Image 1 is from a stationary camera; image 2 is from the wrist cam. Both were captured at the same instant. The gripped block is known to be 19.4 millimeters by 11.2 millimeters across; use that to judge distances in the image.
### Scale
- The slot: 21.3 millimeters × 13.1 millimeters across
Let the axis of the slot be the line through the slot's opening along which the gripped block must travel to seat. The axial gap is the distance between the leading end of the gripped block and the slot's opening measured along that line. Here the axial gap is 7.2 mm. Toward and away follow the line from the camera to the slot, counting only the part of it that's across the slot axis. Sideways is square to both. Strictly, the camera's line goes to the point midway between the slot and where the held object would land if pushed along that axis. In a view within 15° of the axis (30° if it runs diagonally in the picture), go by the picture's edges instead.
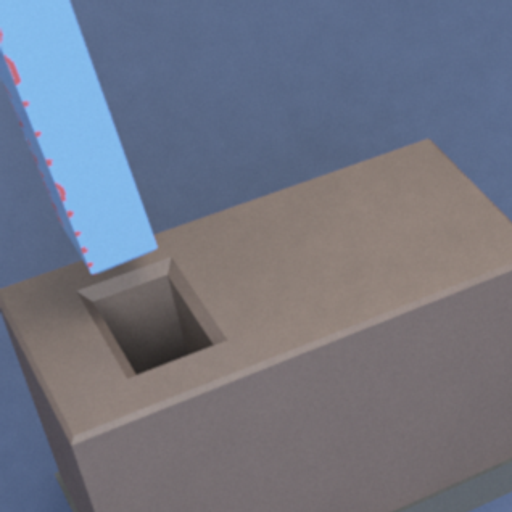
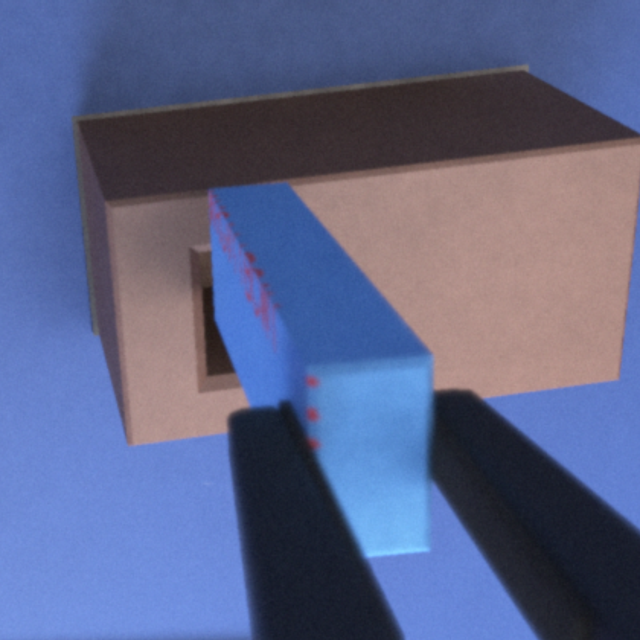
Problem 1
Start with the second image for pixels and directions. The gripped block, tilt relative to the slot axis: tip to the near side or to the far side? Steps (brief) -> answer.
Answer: Tip at [249, 250]
50 mm back along its center line: [321, 374]
If it were straight, that would be at [349, 414]
The difference has a component of 46.5 px to the near side
At about 7.93 px/mm, that's 46.5 / 7.93 = 5.9 mm
Its back end leans asin(5.9 / 50) = 7° that way, so its tip points to the far side
Answer: Far side

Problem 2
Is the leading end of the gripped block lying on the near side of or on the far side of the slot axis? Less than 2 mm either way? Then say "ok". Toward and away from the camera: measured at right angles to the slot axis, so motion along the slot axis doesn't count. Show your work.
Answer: The second image: tip at [249, 250], slot at [246, 315]
The first image: tip at [108, 237], slot at [150, 315]
Let g be the gap along the axis, d the offset away from the second image's camera, and s the offset to the right in the second image
s ≈ 5.1 mm
In the second image it looks -8.1 mm out along the axis: 0.45 g + 0.89 d - 0.03 s = -8.1
In the first image it looks 13.9 mm out along the axis: 0.78 g - 0.51 d + 0.37 s = 13.9
Solving: g = 7.2 mm, d = -12.6 mm
Answer: Near side

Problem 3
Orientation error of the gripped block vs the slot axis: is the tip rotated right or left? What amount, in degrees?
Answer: Right, 1°

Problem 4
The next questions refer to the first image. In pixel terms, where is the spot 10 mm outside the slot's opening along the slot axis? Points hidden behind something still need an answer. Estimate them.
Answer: [137, 267]

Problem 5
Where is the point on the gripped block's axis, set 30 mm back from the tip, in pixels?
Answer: [46, 74]

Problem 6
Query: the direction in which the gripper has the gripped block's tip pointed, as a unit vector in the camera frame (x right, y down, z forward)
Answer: [0.13, 0.75, 0.65]

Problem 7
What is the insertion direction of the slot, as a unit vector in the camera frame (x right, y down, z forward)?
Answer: [0.03, 0.72, 0.69]

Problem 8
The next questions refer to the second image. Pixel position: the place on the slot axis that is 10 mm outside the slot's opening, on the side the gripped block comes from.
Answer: [261, 342]

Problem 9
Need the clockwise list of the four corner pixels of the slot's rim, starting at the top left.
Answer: [201, 256], [286, 245], [289, 371], [208, 381]

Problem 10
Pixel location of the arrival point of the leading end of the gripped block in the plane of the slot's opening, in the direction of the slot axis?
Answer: [239, 233]

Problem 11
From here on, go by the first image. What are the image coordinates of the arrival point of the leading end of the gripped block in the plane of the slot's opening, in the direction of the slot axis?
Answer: [118, 271]

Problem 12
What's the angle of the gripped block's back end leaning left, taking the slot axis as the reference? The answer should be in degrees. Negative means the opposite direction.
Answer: 4

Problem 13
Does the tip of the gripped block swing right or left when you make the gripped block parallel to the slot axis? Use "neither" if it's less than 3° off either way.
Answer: Left

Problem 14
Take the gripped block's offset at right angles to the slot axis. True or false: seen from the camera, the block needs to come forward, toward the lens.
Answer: True

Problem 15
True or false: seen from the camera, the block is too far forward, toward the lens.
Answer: False
